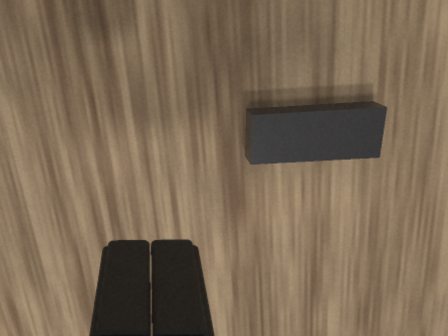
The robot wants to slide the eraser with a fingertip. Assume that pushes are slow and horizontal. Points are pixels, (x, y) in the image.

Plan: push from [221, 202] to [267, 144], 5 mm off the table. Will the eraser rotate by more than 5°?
Yes
